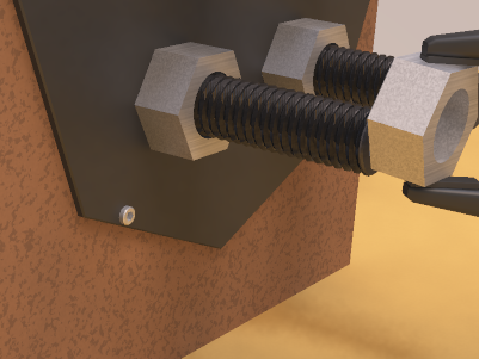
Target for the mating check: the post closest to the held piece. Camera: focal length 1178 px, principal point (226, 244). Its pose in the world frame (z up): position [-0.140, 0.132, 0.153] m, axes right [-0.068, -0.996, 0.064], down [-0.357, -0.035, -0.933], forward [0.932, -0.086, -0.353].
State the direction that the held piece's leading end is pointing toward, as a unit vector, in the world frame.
[0.62, 0.78, 0.08]

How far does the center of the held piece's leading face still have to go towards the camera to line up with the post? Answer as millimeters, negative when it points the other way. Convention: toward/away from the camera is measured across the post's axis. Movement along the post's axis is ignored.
-2.3

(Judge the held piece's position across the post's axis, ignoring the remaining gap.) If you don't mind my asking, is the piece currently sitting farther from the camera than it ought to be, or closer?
closer

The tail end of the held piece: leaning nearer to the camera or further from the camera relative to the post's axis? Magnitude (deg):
1° further

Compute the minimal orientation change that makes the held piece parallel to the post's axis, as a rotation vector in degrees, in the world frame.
[-4, 3, 0]

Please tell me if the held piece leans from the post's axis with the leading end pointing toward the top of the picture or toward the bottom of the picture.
up

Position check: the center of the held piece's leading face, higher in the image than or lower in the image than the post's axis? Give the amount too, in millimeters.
8.4 mm higher

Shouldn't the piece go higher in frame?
No

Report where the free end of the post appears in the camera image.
(378, 143)

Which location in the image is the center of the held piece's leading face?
(396, 109)

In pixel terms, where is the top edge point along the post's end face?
(385, 112)

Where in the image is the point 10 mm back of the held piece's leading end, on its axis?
(436, 121)

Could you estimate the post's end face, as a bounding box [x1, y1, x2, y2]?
[363, 112, 392, 174]

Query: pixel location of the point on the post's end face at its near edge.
(364, 140)

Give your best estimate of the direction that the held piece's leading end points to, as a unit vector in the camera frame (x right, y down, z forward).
[-0.82, -0.33, 0.48]

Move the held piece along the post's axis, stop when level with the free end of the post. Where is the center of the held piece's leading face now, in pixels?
(382, 106)
